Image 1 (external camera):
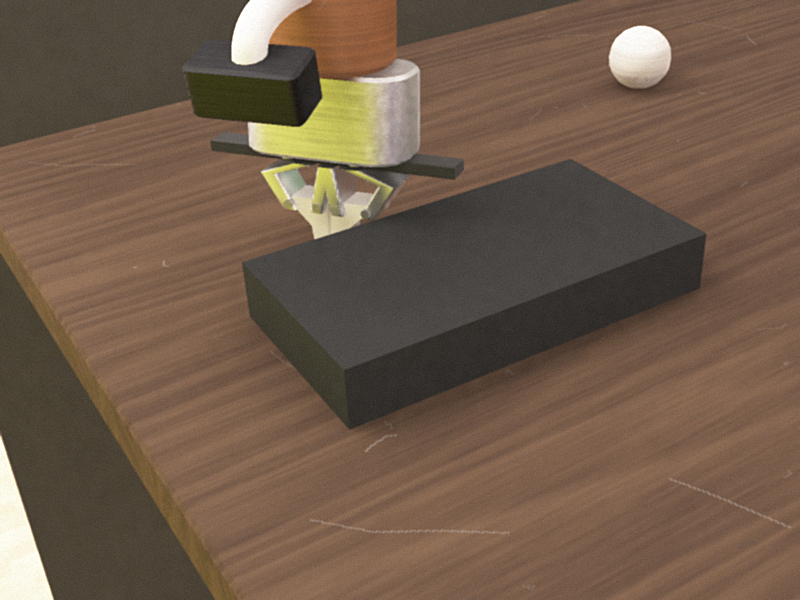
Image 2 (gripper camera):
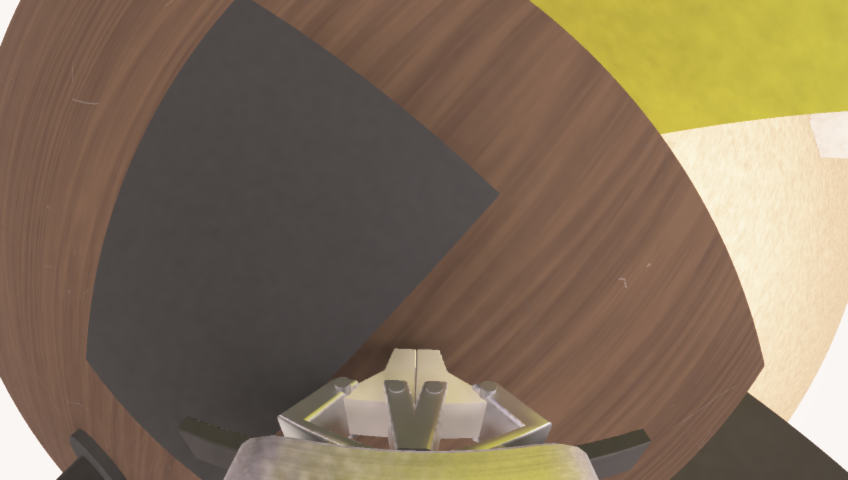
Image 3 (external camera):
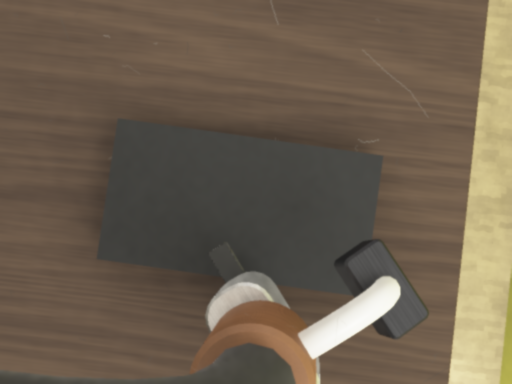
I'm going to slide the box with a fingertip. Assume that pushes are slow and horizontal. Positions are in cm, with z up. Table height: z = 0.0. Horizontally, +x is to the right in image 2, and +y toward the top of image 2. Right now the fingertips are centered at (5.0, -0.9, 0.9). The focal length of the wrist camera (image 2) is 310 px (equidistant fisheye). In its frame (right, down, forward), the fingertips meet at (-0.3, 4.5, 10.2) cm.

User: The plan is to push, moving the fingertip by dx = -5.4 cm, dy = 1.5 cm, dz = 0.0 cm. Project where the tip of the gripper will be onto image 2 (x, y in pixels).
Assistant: (267, 323)

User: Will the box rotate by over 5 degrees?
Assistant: No.

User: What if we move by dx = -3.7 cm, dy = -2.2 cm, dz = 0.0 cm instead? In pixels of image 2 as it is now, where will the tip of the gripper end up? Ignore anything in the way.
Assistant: (323, 408)

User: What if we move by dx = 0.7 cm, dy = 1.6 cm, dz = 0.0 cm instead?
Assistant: (435, 326)

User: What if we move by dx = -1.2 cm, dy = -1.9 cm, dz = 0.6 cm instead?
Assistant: (383, 417)
